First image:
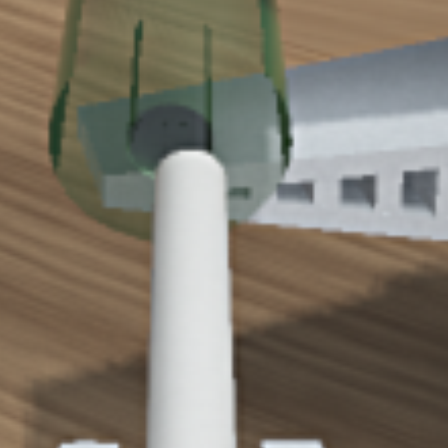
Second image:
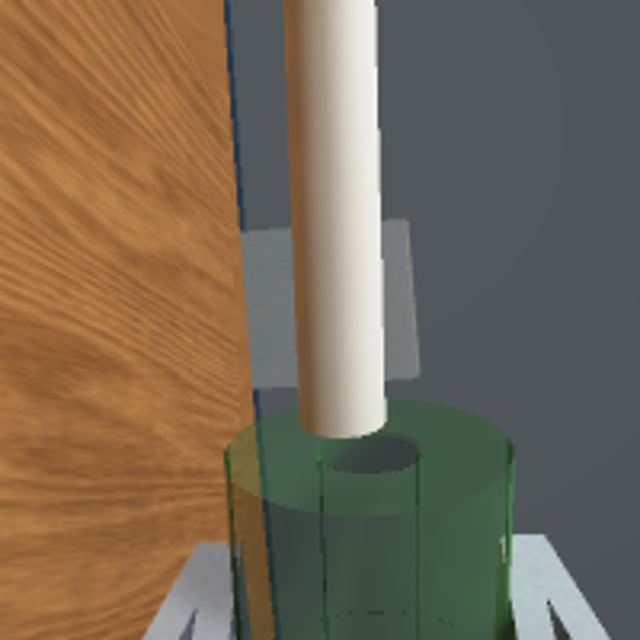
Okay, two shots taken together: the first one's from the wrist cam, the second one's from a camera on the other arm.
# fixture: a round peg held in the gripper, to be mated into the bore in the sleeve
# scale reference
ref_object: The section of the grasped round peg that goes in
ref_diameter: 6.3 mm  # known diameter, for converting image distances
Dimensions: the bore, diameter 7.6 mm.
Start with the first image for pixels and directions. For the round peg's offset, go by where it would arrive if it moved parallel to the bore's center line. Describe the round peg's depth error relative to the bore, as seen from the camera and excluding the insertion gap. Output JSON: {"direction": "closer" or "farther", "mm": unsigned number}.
{"direction": "farther", "mm": 1.8}
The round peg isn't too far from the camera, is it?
Yes, it is.
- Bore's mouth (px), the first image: (170, 142)
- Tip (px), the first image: (190, 180)
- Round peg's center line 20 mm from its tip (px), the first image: (190, 319)
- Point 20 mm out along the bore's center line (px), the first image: (167, 275)
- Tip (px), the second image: (342, 421)
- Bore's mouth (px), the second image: (368, 450)
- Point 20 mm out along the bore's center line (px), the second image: (362, 193)
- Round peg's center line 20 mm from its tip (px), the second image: (333, 154)
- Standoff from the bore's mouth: 3.2 mm
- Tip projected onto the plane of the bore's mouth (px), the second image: (343, 461)
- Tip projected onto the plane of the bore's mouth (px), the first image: (190, 160)
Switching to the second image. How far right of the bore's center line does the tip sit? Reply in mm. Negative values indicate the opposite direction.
-1.9
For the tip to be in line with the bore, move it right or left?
Right
